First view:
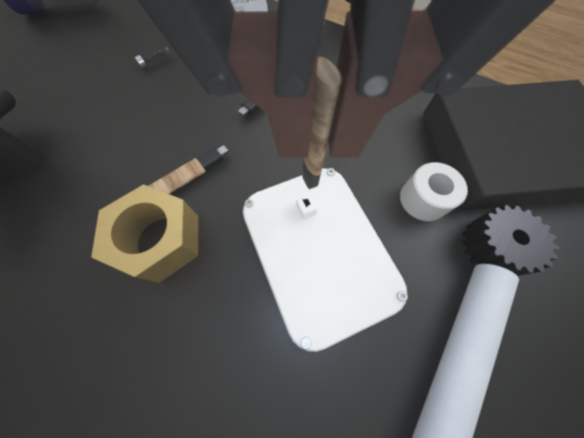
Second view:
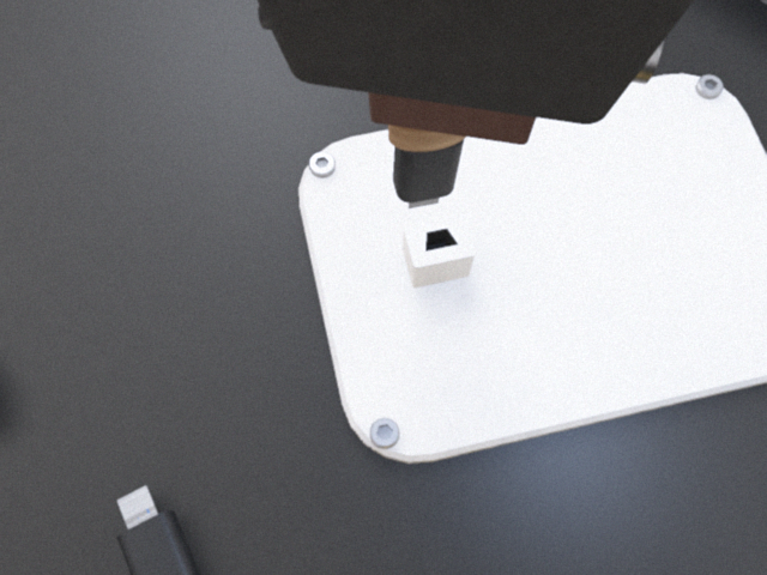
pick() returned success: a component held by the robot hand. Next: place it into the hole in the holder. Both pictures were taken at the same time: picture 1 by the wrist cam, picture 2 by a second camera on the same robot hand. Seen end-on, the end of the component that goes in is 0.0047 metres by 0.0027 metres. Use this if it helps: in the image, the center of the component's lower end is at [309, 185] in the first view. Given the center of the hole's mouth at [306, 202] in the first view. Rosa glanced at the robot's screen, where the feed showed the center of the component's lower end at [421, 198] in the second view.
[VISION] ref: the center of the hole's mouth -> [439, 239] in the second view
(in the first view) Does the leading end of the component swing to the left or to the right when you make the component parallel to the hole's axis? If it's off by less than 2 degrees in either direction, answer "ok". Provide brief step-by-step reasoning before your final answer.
Leading end at [309, 185]
50 mm back along its center line: [322, 99]
If it were straight, that would be at [321, 96]
The difference has a component of 1.7 px to the right
At about 3.58 px/mm, that's 1.7 / 3.58 = 0.5 mm
Its top leans asin(0.5 / 50) = 1° that way, so its leading end points to the left
So: ok
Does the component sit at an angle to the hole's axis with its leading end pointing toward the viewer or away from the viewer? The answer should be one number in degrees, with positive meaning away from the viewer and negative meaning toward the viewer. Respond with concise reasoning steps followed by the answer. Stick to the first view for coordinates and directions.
Leading end at [309, 185]
50 mm back along its center line: [322, 99]
If it were straight, that would be at [321, 96]
The difference has a component of 2.6 px toward the viewer
At about 2.66 px/mm, that's 2.6 / 2.66 = 1.0 mm
Its top leans asin(1.0 / 50) = 1° that way, so its leading end points away from the viewer
So: +1
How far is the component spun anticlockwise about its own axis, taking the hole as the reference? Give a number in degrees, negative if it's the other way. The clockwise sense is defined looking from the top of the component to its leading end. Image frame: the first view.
-1
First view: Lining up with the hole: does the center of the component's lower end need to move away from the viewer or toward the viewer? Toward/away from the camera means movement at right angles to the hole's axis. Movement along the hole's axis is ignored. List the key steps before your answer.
The first view: leading end at [309, 185], hole at [306, 202]
The second view: leading end at [421, 198], hole at [439, 239]
Let g be the gap along the axis, d the offset away from the first view's camera, and s the offset to the right in the first view
s ≈ 0.3 mm
In the first view it looks 8.0 mm out along the axis: 0.44 g + 0.9 d = 8.0
In the second view it looks -3.6 mm across the axis (right is positive): -0.99 d + 0.15 s = -3.6
Solving: g = 10.7 mm, d = 3.7 mm
So: Toward
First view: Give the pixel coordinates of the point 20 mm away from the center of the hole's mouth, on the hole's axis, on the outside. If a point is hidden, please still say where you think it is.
[309, 182]
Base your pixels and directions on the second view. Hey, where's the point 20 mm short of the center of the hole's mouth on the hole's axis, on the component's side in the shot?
[448, 176]
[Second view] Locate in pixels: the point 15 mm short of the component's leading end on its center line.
[428, 143]
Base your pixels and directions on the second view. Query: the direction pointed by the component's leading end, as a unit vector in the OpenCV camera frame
[-0.02, 0.37, 0.93]
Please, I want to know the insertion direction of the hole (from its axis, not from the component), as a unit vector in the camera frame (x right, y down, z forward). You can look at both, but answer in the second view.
[0.00, 0.37, 0.93]
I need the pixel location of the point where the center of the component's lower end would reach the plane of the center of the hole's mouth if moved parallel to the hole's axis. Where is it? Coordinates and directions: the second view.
[418, 230]
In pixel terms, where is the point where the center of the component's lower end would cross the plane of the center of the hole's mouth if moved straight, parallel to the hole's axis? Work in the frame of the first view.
[308, 196]
